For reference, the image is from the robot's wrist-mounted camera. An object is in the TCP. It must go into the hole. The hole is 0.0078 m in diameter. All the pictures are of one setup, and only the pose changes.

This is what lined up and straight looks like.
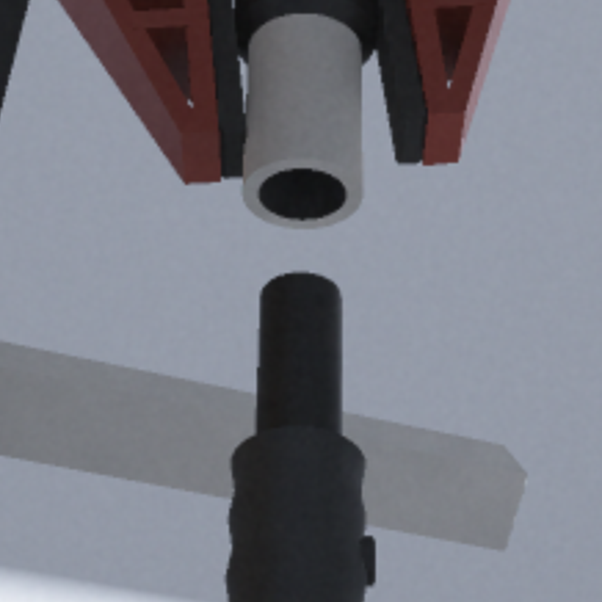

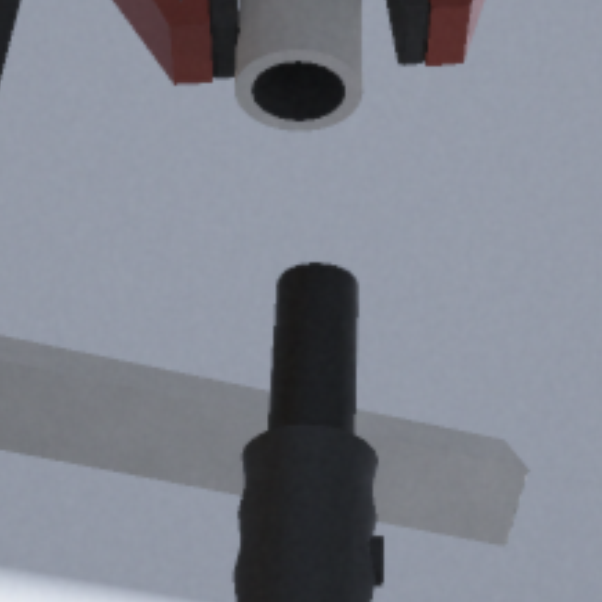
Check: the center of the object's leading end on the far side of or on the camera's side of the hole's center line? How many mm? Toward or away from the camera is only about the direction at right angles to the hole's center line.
10 mm to the far side

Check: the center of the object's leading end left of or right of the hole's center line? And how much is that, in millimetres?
2 mm right

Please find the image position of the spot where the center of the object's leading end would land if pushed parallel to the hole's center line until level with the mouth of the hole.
[319, 165]

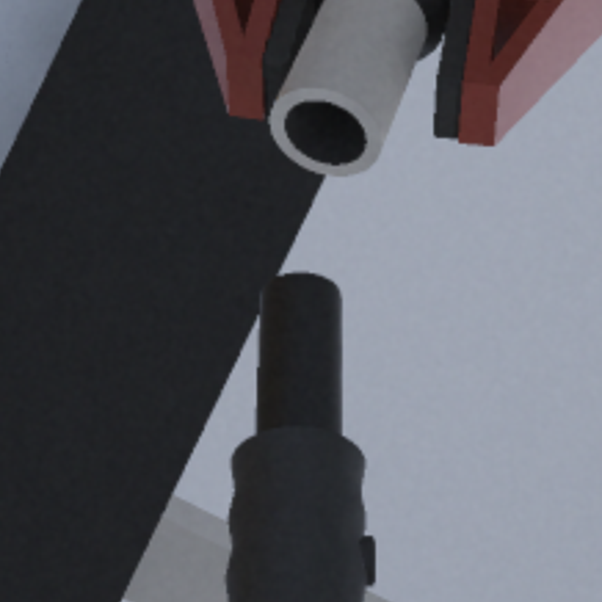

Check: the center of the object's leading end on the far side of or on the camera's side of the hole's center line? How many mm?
2 mm to the far side

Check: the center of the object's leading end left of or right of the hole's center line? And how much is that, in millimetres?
3 mm right

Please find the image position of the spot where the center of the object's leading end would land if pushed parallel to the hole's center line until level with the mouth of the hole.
[355, 160]

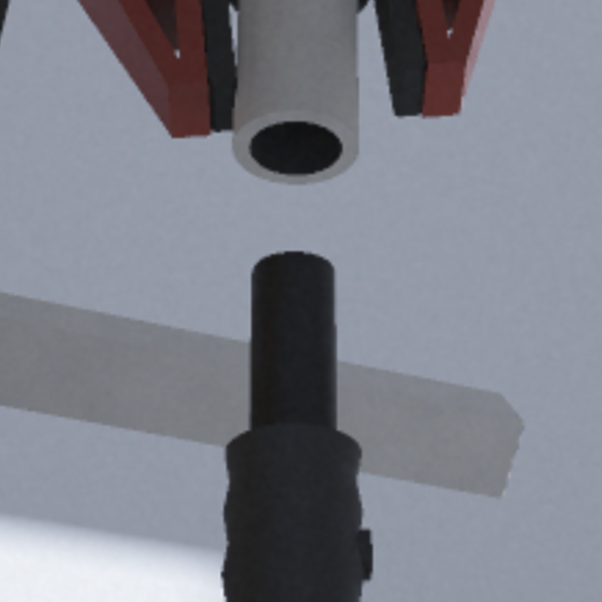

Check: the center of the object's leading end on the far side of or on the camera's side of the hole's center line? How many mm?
4 mm to the far side

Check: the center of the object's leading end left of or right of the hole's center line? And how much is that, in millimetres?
0 mm

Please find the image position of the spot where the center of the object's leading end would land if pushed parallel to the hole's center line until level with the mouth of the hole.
[295, 173]

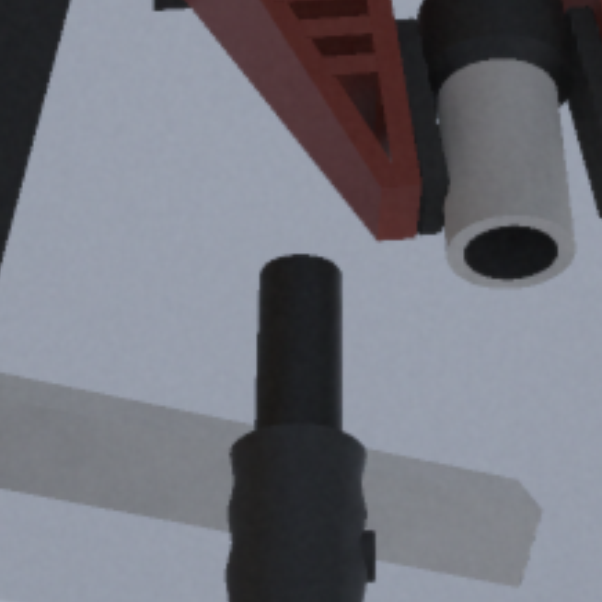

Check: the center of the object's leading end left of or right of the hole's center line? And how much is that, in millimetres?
17 mm left

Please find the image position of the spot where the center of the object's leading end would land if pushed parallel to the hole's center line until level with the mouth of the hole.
[301, 259]
